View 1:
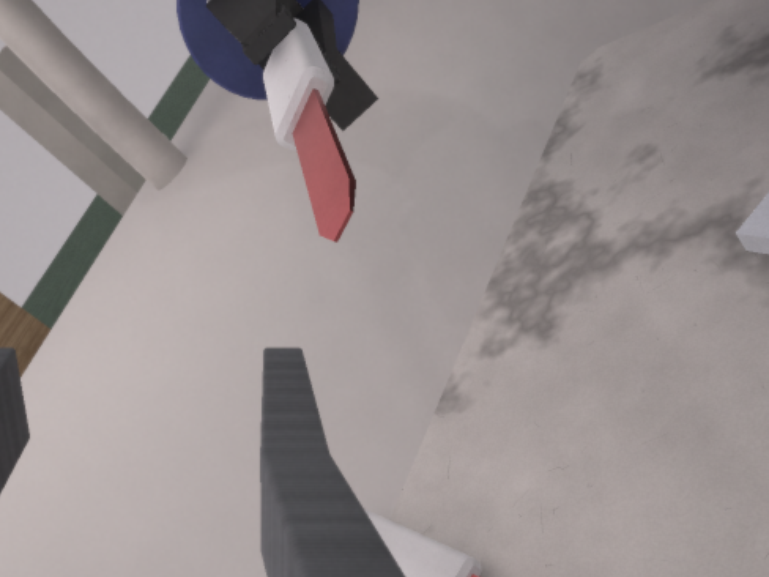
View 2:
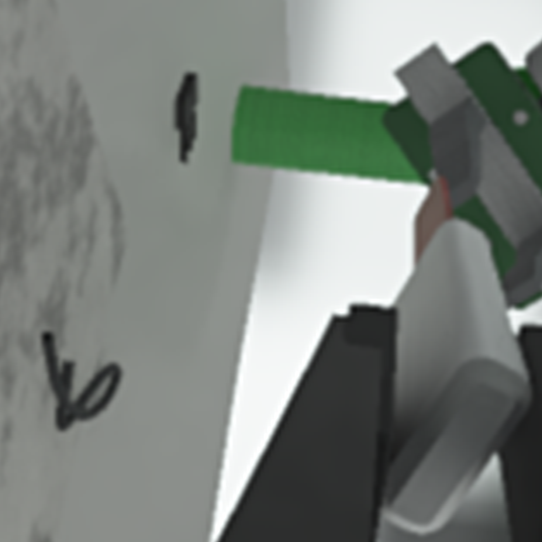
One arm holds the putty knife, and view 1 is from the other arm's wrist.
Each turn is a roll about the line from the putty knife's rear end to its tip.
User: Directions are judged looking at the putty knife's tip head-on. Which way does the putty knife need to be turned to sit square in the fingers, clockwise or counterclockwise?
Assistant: clockwise
